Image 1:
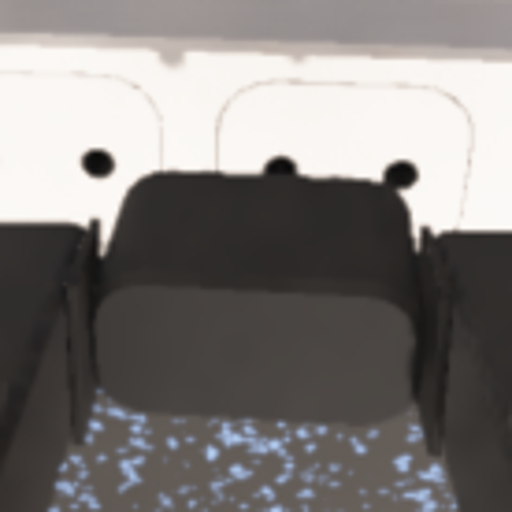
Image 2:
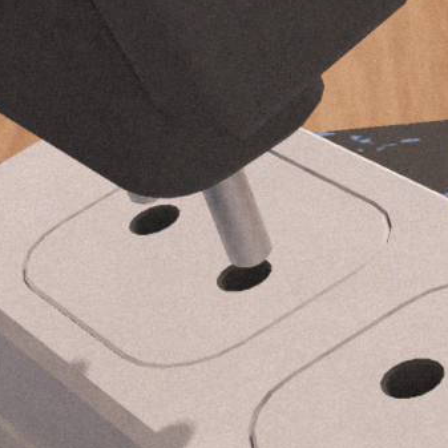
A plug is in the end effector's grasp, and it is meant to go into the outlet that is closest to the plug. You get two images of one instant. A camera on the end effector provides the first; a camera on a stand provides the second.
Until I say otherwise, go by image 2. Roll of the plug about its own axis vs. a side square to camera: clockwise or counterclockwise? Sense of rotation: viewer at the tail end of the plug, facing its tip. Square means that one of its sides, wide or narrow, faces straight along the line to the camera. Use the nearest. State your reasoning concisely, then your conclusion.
Across its tip, its midline runs from (182, 235) to (215, 213)
Square to the camera, that would run from (180, 232) to (218, 216)
So it's rolled about 22° counterclockwise
Answer: counterclockwise
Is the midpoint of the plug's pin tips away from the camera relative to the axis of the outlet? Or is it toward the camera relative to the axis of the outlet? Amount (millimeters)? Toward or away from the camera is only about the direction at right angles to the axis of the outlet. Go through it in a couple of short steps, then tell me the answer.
Image 2: tip at (199, 224), outlet at (197, 246)
Image 1: tip at (270, 182), outlet at (340, 173)
Let g be the gap along the axis, d the offset away from image 2's camera, and s the offset to the right in image 2
s ≈ 1.0 mm
In image 2 it looks 2.0 mm out along the axis: 0.86 g + 0.5 d = 2.0
In image 1 it looks -10.6 mm across the axis (right is positive): 0.87 d - 0.5 s = -10.6
Solving: g = 9.1 mm, d = -11.6 mm
Answer: toward, 11.6 mm
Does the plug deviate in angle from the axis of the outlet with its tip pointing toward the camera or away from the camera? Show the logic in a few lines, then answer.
If it were straight, the plug would be seen about 60° from end-on
It's seen about 57° from end-on
Its tail end leans 60 - 57 = 3° toward the camera, so its tip points away from the camera
Answer: away
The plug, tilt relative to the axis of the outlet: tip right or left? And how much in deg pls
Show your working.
Tip at (199, 224)
10 mm back along its center line: (167, 144)
If it were straight, that would be at (168, 141)
The difference has a component of 2.2 px left
At about 10.3 px/mm, that's 2.2 / 10.3 = 0.2 mm
Its tail end leans asin(0.2 / 10) = 1° that way, so its tip points right
Answer: right, 1°
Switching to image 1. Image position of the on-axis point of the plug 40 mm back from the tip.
(253, 348)
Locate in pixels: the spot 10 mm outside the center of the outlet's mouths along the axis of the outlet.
(343, 207)
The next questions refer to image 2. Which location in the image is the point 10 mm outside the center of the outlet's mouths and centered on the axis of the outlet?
(168, 169)
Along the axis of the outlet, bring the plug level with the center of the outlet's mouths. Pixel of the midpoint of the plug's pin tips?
(226, 296)
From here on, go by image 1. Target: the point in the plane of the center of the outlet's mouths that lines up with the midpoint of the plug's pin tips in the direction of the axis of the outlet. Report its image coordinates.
(270, 151)
